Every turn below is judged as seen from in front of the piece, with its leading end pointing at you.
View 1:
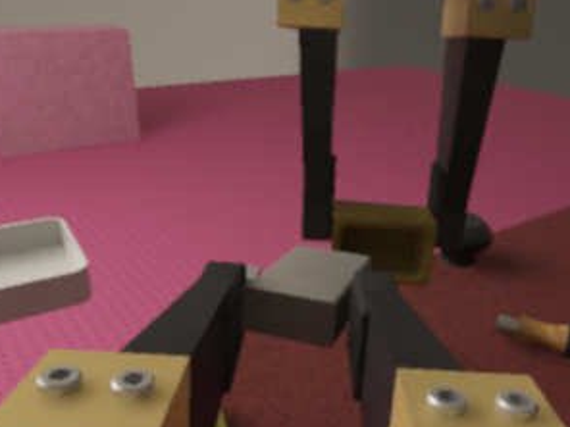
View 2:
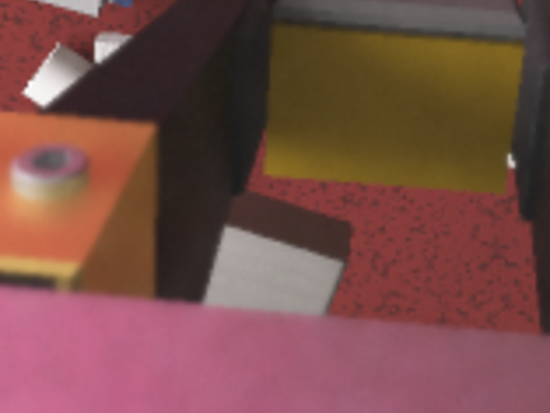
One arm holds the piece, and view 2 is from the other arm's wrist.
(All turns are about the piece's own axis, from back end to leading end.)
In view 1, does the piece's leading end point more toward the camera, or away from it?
away
